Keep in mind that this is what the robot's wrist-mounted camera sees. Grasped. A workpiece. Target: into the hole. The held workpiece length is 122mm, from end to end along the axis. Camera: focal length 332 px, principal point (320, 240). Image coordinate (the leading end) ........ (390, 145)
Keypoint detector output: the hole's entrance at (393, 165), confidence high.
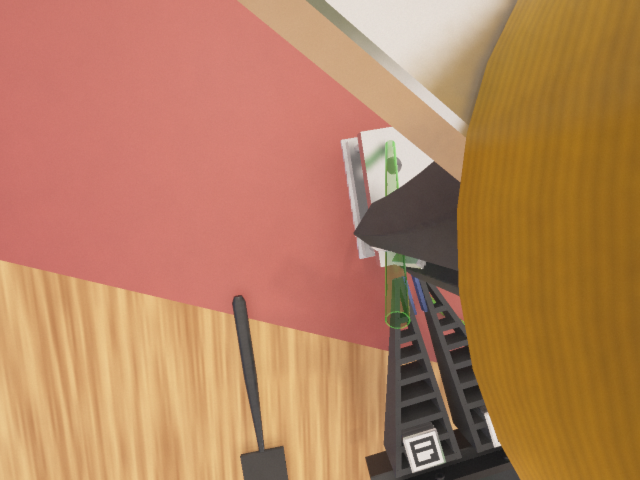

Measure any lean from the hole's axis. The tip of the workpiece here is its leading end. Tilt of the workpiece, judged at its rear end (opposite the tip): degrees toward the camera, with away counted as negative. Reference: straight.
25.0°
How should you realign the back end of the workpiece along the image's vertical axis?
Tilt it up
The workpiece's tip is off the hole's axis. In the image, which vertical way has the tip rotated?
Up
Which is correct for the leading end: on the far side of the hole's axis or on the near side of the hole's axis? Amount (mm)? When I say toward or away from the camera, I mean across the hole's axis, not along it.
near side, 0.2 mm
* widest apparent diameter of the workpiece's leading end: 11 px
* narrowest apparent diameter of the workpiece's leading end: 10 px
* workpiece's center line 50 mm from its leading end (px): (391, 184)
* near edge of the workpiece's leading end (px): (384, 146)
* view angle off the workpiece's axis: 17.7°
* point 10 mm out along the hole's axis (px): (400, 163)
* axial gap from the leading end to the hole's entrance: 3.7 mm
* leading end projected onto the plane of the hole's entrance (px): (387, 146)
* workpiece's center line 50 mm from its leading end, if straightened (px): (436, 125)
